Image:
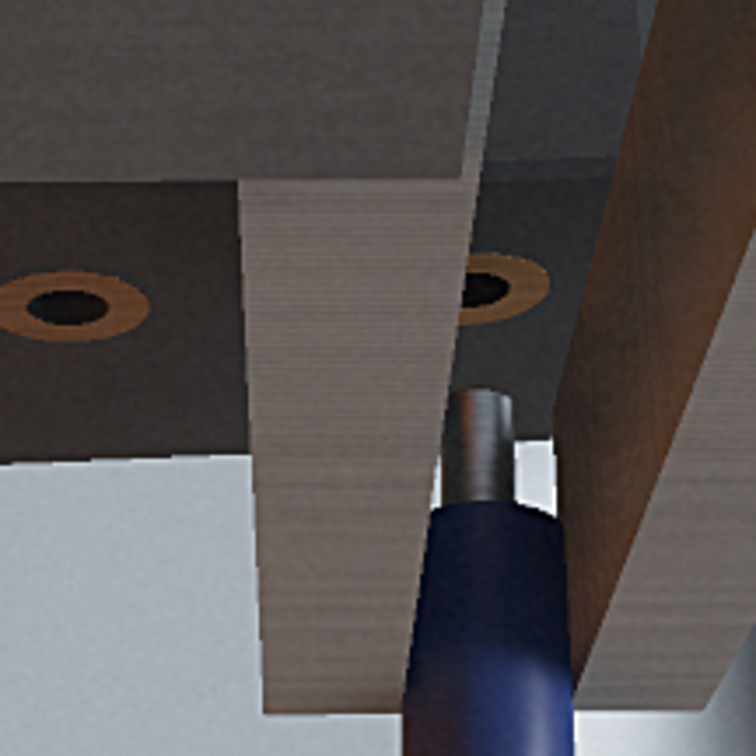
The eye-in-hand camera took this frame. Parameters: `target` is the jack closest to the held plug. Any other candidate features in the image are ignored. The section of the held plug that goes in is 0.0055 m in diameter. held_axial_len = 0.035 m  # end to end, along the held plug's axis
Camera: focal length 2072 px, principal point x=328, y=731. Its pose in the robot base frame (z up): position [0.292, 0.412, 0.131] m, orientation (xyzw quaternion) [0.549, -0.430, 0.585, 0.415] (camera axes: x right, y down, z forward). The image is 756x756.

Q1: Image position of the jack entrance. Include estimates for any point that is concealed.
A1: x=469, y=290
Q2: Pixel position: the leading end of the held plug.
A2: x=475, y=397
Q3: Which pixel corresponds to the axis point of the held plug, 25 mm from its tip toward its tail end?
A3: x=486, y=719
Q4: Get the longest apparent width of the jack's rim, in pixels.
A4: 82 px
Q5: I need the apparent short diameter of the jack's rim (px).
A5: 35 px
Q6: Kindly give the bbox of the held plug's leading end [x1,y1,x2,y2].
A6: [449, 385, 501, 409]
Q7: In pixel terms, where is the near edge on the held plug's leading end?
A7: x=474, y=385
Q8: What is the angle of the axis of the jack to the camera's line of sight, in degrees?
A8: 65°
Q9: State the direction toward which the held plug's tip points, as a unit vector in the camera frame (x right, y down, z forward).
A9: [-0.01, -0.95, 0.31]
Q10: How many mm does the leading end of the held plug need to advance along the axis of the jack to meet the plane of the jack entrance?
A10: 8 mm
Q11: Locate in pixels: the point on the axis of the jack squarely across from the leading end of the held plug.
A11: x=476, y=392
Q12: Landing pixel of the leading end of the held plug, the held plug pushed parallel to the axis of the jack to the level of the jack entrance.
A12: x=467, y=295
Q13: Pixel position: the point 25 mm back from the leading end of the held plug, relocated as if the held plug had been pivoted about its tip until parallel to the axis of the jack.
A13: x=499, y=726
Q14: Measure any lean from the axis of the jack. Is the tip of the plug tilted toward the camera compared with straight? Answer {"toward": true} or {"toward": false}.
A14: {"toward": false}
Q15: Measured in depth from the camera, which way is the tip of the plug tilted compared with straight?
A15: Away from the camera
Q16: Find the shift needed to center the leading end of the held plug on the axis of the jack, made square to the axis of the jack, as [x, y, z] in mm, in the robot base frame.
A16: [0.0, 0.9, 0.0]
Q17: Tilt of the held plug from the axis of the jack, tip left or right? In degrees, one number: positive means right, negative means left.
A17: 2
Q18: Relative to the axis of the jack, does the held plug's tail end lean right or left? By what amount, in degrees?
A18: Left, 2°
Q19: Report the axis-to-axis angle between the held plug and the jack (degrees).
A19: 5°
